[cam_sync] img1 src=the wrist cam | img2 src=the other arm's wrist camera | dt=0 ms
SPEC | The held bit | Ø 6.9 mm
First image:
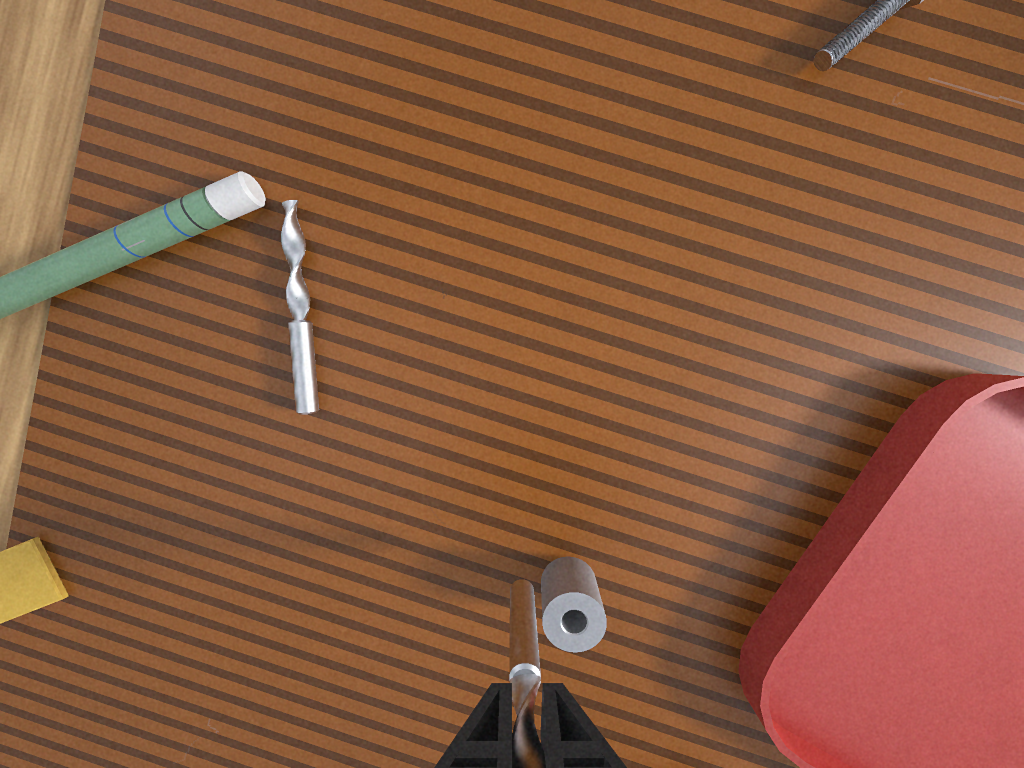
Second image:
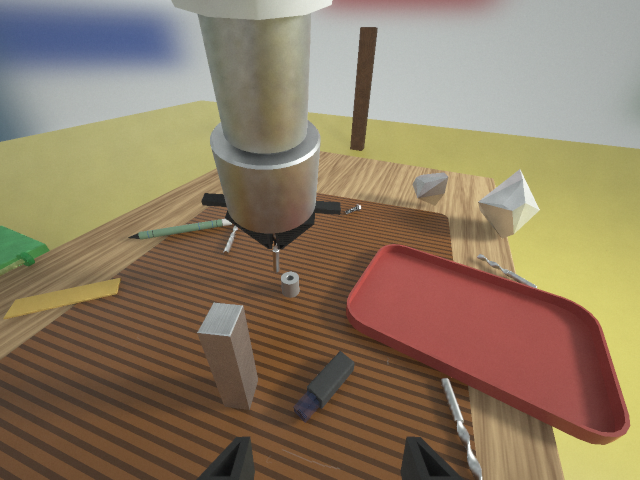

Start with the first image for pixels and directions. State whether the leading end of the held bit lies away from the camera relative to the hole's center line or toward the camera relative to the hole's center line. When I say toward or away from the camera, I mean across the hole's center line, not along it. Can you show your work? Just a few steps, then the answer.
The first image: leading end at [521, 588], hole at [574, 622]
The second image: leading end at [276, 270], hole at [289, 277]
Let g be the gap along the axis, d the offset away from the first image's camera, and s the offset to the right in the first image
s ≈ -14.7 mm
In the first image it looks -9.8 mm out along the axis: 0.59 g + 0.8 d + 0.07 s = -9.8
In the second image it looks 8.7 mm out along the axis: 0.72 g - 0.69 d - 0.05 s = 8.7
Solving: g = 0.3 mm, d = -11.2 mm
Answer: toward
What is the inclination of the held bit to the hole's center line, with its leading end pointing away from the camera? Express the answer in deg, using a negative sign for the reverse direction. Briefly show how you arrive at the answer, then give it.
Leading end at [521, 588]
30 mm back along its center line: [525, 679]
If it were straight, that would be at [518, 672]
The difference has a component of 7.6 px away from the camera
At about 4.29 px/mm, that's 7.6 / 4.29 = 1.8 mm
Its tail end leans asin(1.8 / 30) = 3° that way, so its leading end points toward the camera
Answer: -3
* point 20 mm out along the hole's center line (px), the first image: [582, 679]
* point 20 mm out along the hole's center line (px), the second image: [289, 263]
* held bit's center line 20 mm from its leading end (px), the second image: [276, 256]
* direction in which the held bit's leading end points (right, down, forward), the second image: [-0.07, 0.79, 0.61]
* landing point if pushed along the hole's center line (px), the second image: [276, 270]
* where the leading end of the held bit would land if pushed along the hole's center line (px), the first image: [521, 587]
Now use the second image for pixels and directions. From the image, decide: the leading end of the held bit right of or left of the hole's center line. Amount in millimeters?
left, 13.4 mm
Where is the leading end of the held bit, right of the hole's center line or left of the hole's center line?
left
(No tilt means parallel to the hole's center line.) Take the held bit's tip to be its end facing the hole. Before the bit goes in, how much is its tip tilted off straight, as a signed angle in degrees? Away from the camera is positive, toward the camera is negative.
+4°
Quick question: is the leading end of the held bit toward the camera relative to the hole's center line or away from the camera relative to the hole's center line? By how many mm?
away, 12.6 mm
